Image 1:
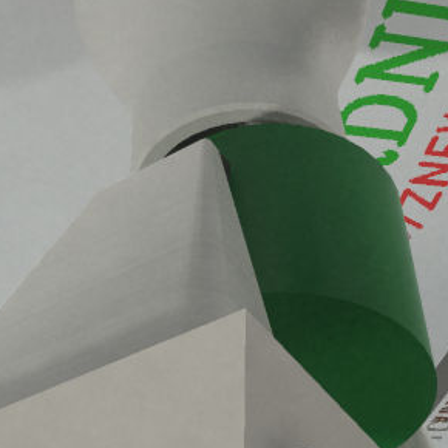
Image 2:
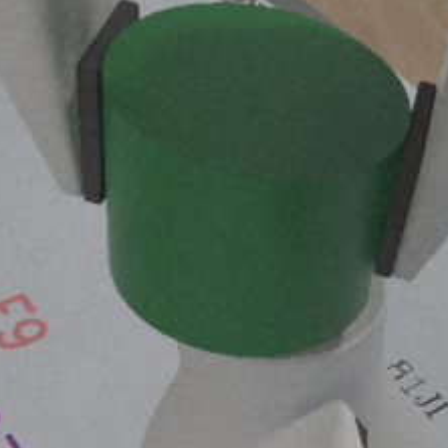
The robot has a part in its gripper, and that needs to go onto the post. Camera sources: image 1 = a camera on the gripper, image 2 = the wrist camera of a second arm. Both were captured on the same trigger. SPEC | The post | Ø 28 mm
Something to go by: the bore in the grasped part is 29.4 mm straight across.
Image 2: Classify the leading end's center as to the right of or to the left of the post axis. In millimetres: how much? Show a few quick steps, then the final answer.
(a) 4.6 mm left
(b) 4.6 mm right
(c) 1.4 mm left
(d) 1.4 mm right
Leading end at [242, 264], post at [280, 283]
Gap along the axis ≈ 3.4 mm
Pushed straight on, it lands at [244, 284]
Its miss has a component of 36.4 px left
Scale that way ≈ 7.87 px/mm
Offset = 36.4 / 7.87 = 4.6 mm
Answer: a
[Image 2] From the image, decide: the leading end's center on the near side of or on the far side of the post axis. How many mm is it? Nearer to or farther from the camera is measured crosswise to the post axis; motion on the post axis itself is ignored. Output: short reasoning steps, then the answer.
Image 2: leading end at [242, 264], post at [280, 283]
Image 1: leading end at [272, 224], post at [243, 189]
Let g be the gap along the axis, d the offset away from image 2's camera, and s the offset to the right in image 2
s ≈ -4.6 mm
In image 2 it looks 2.4 mm out along the axis: 0.74 g + 0.67 d + 0.02 s = 2.4
In image 1 it looks 3.2 mm across the axis (right is positive): -0.73 d - 0.68 s = 3.2
Solving: g = 3.5 mm, d = -0.1 mm
Answer: 0.1 mm to the near side
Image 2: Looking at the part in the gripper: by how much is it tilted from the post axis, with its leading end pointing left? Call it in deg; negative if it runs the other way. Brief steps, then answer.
Leading end at [242, 264]
20 mm back along its center line: [257, 127]
If it were straight, that would be at [232, 124]
The difference has a component of 25.1 px right
At about 9.27 px/mm, that's 25.1 / 9.27 = 2.7 mm
Its tail end leans asin(2.7 / 20) = 8° that way, so its leading end points left
Answer: +8
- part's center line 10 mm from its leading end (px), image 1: [274, 284]
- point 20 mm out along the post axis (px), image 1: [257, 325]
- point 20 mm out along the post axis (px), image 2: [276, 149]
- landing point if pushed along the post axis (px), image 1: [270, 203]
